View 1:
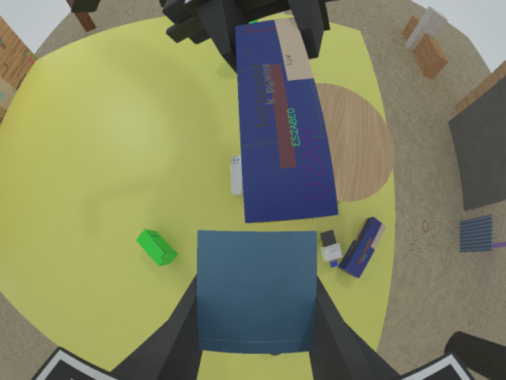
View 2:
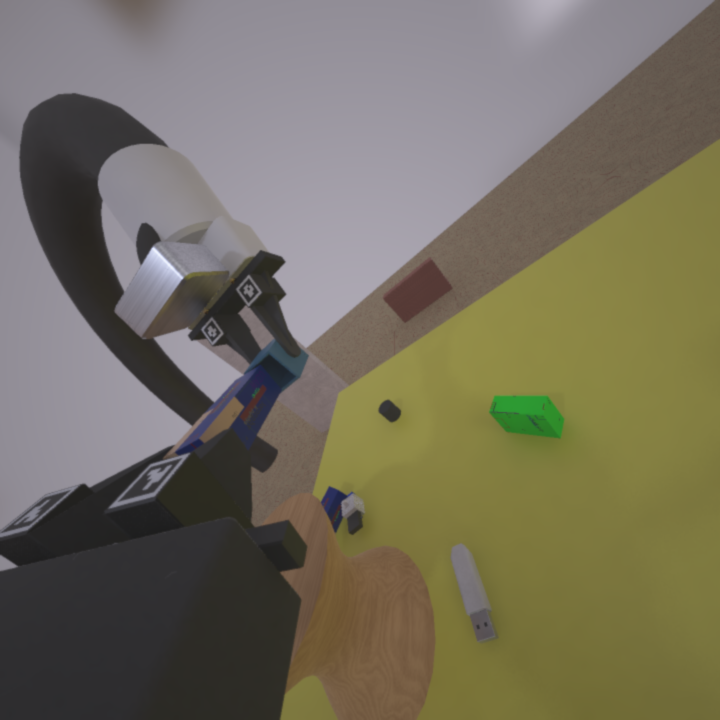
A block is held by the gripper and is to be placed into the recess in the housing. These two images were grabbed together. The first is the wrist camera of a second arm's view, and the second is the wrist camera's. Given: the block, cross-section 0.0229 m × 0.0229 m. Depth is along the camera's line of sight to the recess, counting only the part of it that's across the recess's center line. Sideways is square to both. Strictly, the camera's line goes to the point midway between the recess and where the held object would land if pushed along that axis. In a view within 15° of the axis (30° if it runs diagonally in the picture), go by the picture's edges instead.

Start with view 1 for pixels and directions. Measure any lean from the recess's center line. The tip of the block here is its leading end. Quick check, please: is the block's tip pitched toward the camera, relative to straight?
No
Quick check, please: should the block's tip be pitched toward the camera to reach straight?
Yes
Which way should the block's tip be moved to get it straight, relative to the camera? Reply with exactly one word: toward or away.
toward
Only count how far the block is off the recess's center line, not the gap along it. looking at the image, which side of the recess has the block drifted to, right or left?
right
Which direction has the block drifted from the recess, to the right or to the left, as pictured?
It has drifted to the right.
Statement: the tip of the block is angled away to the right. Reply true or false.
true
